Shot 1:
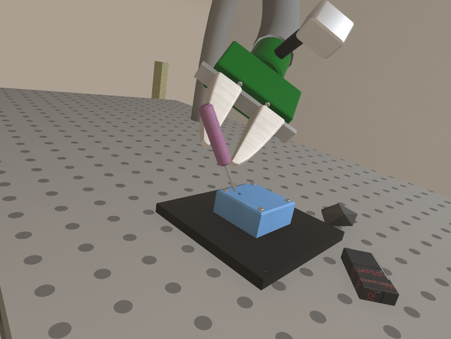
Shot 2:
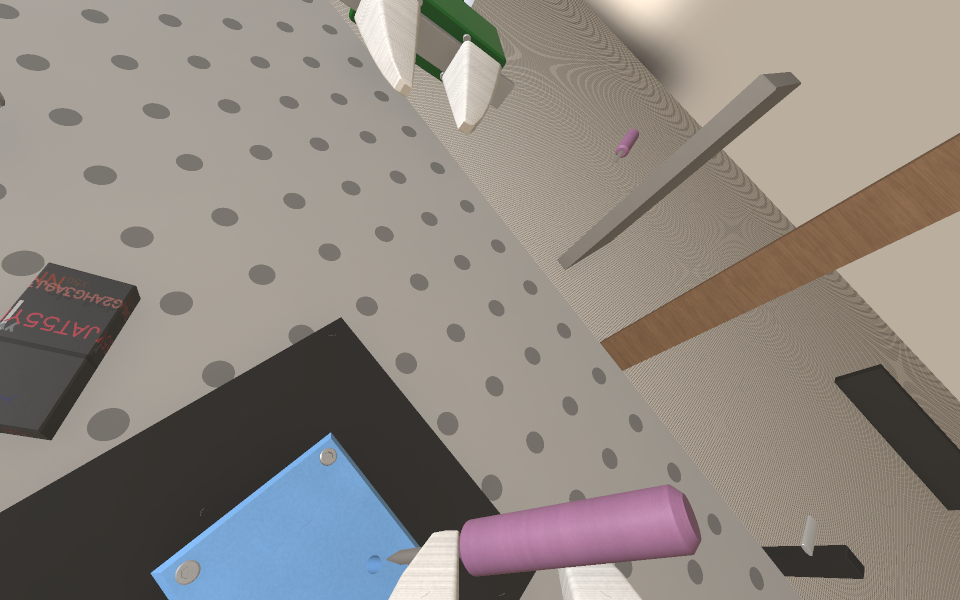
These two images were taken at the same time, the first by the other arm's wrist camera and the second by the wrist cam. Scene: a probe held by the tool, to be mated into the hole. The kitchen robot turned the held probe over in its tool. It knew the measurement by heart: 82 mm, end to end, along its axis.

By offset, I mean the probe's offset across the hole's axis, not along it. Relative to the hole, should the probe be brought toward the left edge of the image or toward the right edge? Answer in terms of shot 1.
It should be brought toward the right edge.
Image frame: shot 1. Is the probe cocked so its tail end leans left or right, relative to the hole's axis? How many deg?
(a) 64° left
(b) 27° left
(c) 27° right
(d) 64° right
b
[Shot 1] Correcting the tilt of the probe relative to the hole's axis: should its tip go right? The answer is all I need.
no
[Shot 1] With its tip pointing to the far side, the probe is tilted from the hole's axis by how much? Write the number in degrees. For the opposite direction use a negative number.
8
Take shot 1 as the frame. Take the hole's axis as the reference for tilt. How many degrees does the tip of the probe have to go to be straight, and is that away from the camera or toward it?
8°, toward the camera
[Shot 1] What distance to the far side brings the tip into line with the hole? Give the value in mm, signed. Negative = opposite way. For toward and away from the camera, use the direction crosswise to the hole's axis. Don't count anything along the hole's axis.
1.6
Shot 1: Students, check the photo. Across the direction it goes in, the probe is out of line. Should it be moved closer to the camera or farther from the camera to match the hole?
Farther
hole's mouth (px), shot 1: (238, 193)
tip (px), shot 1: (235, 192)
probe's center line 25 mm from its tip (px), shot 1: (226, 167)
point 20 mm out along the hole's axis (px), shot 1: (242, 172)
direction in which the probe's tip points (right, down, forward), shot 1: [0.31, 0.87, 0.37]
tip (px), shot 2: (387, 559)
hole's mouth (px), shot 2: (374, 564)
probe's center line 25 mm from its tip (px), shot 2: (456, 549)
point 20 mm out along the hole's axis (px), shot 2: (396, 565)
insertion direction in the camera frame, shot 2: [-0.44, 0.48, 0.76]
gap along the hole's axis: 1.4 mm
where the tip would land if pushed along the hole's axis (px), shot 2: (385, 559)
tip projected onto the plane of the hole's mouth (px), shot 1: (235, 193)
